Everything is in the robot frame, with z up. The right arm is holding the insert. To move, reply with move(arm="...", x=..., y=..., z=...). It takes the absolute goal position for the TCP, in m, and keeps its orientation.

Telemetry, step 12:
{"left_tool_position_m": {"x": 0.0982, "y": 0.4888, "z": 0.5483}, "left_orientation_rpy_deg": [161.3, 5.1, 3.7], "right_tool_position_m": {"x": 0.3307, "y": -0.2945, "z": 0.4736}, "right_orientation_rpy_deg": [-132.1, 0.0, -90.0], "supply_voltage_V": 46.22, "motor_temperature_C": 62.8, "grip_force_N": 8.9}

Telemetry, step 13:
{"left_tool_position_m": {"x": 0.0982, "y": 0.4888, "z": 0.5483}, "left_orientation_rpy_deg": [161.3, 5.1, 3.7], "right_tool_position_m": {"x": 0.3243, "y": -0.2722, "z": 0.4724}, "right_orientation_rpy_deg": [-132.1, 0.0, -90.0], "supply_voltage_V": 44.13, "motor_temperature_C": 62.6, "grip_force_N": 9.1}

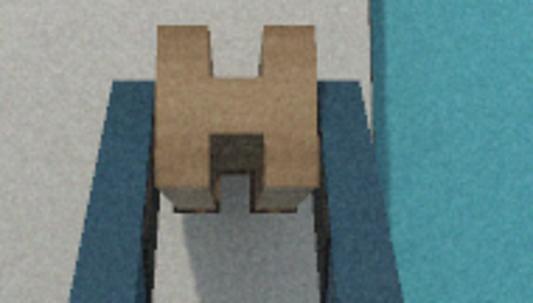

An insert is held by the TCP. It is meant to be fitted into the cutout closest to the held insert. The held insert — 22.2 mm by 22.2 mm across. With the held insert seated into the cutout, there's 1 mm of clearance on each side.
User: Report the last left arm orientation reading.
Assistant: [161.3, 5.1, 3.7]
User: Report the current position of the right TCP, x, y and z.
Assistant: {"x": 0.3243, "y": -0.2722, "z": 0.4724}
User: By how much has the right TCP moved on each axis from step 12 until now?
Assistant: {"x": -0.0064, "y": 0.0223, "z": -0.0012}
